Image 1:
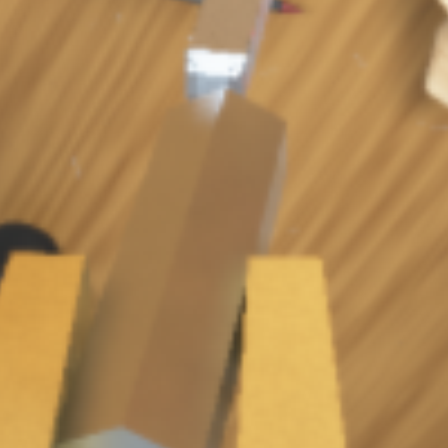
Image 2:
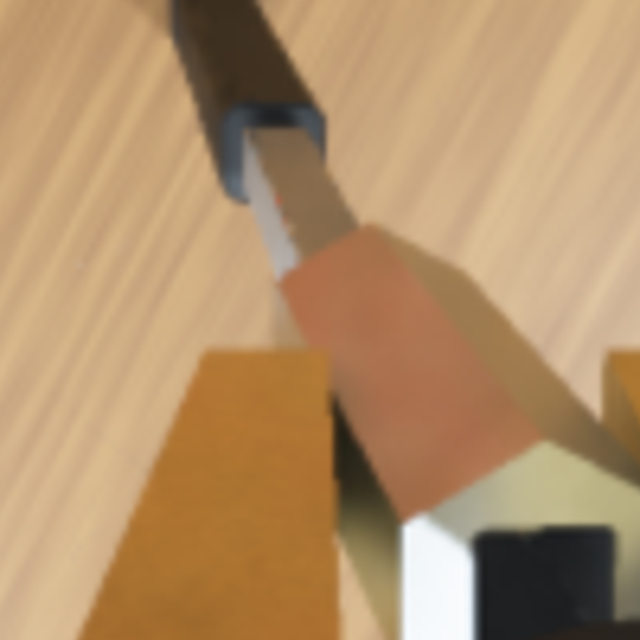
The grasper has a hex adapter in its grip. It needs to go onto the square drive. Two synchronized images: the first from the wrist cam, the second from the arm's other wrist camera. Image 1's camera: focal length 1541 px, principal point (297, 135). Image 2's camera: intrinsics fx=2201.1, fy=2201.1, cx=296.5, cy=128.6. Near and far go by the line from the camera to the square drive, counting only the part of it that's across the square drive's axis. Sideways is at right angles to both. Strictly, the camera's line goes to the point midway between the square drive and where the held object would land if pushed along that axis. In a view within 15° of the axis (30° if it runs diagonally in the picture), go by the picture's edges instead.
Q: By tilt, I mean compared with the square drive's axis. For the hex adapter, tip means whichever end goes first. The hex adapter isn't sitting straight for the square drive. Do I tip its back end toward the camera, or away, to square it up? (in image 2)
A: Away
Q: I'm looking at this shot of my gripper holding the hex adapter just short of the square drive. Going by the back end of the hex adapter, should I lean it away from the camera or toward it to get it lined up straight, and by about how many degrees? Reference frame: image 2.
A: Away from the camera, 2°
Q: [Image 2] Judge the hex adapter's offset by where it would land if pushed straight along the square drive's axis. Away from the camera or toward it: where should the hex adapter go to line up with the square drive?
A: Away from it
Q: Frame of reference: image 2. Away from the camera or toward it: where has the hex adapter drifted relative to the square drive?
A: Toward it
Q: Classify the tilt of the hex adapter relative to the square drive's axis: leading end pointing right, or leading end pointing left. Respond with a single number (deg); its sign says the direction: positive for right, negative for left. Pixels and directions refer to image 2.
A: -2
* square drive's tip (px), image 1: (212, 86)
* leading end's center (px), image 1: (228, 140)
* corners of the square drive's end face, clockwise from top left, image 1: (188, 63), (237, 68), (236, 109), (188, 103)
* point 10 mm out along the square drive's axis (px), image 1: (196, 143)
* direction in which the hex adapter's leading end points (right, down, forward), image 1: [0.15, -0.62, 0.77]
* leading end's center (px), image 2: (369, 329)
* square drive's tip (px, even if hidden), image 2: (391, 417)
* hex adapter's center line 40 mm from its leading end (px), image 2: (510, 547)
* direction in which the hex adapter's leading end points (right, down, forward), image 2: [-0.14, -0.17, 0.98]
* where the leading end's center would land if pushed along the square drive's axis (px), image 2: (368, 326)
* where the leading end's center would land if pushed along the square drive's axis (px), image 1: (229, 136)
